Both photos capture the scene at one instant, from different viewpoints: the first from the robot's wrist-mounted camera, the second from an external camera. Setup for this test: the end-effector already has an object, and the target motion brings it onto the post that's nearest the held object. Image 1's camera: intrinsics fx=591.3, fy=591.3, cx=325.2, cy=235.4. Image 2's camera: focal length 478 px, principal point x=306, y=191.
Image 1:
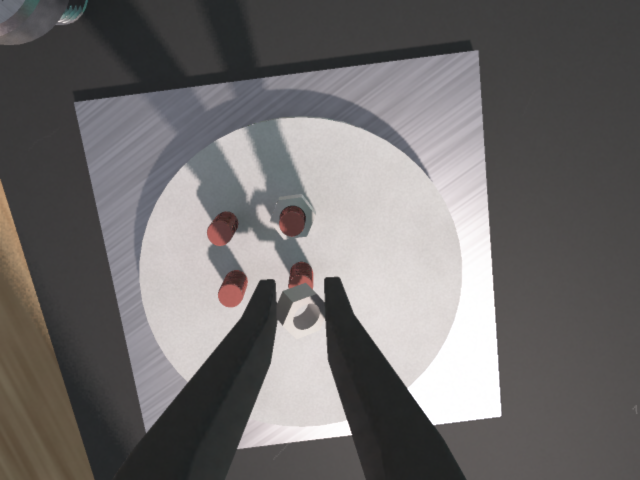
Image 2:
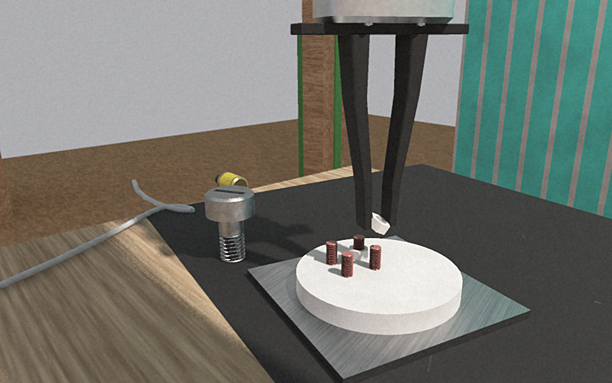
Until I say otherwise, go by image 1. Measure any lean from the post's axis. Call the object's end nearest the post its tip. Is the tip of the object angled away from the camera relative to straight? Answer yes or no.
no
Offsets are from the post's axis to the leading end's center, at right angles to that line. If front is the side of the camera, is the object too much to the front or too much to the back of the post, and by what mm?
Too much to the back, 0.7 mm.
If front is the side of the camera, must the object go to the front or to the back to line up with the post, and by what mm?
To the front, 0.7 mm.
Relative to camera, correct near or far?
Near
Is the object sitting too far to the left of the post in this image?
Yes
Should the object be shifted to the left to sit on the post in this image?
No
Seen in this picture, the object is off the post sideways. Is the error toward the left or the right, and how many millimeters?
Toward the left, 1.2 mm
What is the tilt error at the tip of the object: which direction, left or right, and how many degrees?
Left, 29°
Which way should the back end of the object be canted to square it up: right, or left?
It should be canted left.
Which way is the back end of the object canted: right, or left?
It's canted right.
